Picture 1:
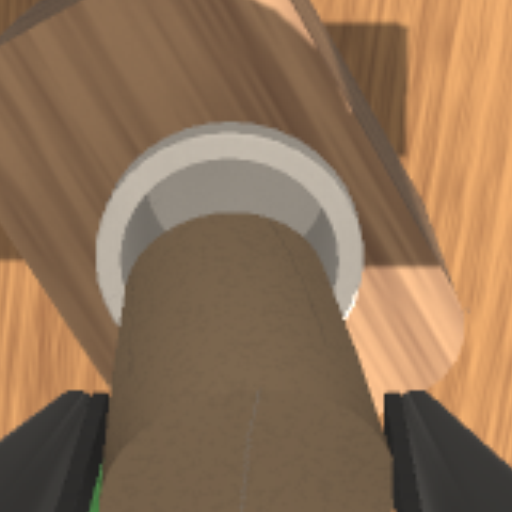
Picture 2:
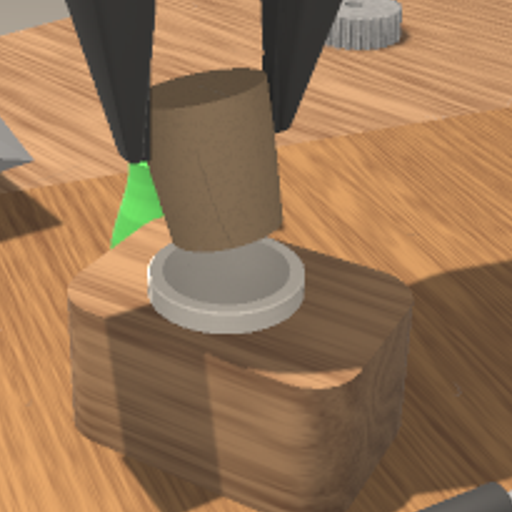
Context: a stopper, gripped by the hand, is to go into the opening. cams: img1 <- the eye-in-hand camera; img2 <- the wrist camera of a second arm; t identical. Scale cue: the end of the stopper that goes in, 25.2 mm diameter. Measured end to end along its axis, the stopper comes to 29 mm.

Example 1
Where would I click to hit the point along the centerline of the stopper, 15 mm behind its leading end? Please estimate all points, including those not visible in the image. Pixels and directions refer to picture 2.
(213, 157)
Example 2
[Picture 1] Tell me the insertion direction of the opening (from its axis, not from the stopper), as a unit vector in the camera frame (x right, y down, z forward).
[-0.01, -0.24, 0.97]
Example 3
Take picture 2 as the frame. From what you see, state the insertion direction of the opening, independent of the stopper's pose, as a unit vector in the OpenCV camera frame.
[-0.04, 0.91, 0.41]
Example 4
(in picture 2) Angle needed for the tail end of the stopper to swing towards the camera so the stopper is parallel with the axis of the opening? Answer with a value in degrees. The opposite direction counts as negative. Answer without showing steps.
8
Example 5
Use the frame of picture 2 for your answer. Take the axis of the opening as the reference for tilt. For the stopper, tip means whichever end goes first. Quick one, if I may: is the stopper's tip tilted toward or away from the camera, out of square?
Toward
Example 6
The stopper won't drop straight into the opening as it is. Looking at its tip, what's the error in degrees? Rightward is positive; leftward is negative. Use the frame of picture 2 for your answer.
+12°
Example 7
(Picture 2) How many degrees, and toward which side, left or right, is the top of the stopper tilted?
12 degrees, left
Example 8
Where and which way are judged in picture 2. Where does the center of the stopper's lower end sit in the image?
(227, 228)
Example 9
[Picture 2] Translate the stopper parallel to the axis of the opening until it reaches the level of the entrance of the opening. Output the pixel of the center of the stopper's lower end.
(226, 268)
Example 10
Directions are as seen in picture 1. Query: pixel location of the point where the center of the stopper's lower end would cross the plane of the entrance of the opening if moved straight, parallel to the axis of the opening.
(229, 262)
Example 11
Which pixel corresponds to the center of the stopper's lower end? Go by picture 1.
(226, 296)
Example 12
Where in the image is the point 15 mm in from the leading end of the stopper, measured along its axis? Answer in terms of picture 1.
(237, 391)
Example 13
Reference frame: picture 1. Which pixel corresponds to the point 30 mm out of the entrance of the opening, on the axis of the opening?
(218, 391)
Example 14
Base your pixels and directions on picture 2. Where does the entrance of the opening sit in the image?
(226, 268)
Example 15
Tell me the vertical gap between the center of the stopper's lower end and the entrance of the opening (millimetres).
9.4
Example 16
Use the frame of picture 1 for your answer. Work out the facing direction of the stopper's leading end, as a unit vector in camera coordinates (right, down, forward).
[-0.12, -0.46, 0.88]
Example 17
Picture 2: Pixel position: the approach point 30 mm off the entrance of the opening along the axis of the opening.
(229, 134)
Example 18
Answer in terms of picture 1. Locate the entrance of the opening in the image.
(229, 262)
